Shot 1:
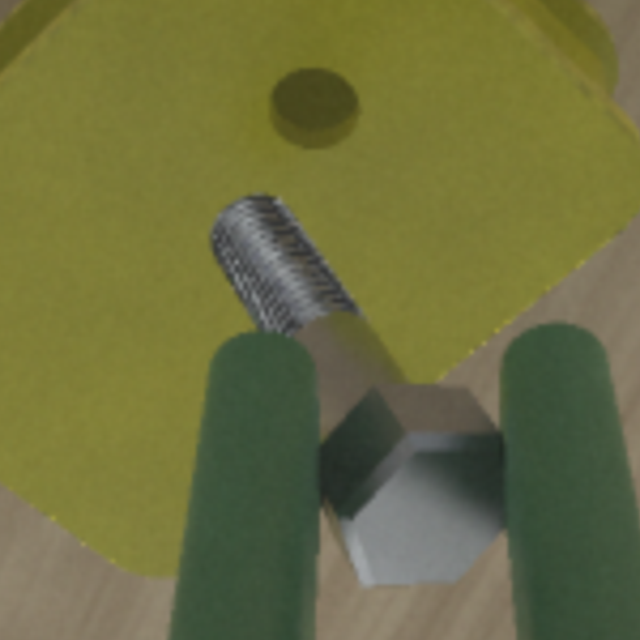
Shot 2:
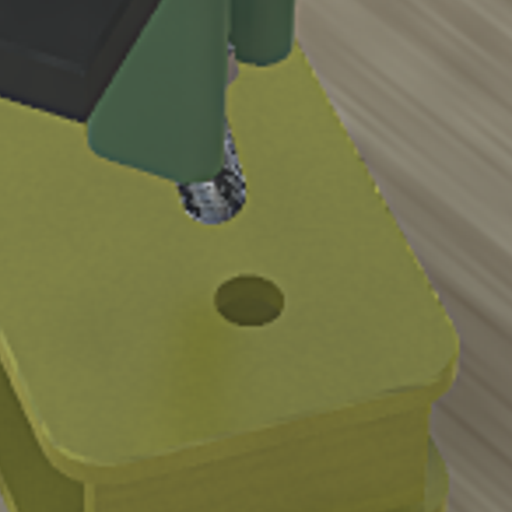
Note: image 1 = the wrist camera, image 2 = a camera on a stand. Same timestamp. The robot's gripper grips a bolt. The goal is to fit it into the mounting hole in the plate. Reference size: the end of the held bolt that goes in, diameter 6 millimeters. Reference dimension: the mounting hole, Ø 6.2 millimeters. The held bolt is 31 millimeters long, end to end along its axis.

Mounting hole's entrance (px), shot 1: [313, 108]
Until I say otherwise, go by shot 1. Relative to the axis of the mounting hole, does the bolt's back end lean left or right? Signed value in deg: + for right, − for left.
+21
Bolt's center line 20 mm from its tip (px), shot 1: [358, 397]
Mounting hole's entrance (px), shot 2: [249, 300]
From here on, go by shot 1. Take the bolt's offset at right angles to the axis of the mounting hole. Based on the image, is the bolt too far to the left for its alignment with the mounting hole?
Yes
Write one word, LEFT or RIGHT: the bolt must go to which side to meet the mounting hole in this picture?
RIGHT
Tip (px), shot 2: [214, 195]
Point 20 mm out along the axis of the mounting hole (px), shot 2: [255, 142]
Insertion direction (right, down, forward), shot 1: [-0.02, -0.47, 0.88]
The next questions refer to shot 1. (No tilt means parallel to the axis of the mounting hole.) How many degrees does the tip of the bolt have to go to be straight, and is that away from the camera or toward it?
3°, toward the camera
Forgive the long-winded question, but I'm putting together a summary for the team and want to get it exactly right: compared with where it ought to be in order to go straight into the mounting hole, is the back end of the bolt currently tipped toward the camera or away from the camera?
Toward
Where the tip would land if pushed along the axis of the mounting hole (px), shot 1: [258, 178]
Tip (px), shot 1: [251, 231]
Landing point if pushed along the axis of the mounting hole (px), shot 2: [212, 252]
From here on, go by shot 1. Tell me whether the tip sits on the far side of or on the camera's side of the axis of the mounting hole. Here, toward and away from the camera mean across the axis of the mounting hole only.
Far side
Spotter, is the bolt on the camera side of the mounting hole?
No
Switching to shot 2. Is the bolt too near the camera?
No
